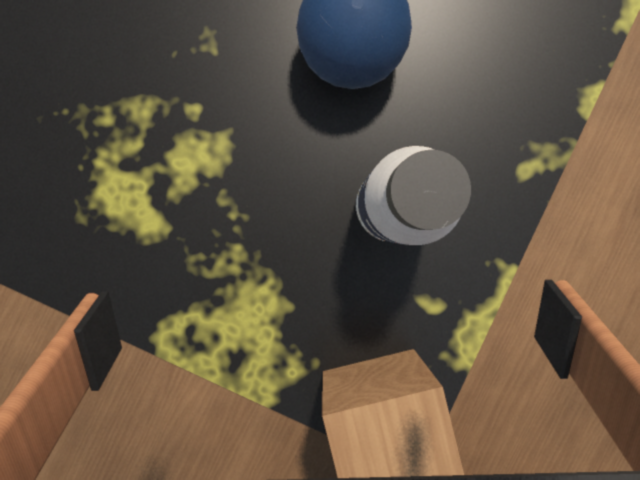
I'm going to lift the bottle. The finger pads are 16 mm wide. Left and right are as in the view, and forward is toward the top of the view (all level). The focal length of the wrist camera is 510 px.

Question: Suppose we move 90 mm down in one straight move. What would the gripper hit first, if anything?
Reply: Nothing

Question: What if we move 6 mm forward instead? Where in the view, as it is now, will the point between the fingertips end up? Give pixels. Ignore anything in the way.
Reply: (326, 286)

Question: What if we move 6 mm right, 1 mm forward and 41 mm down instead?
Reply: (345, 290)
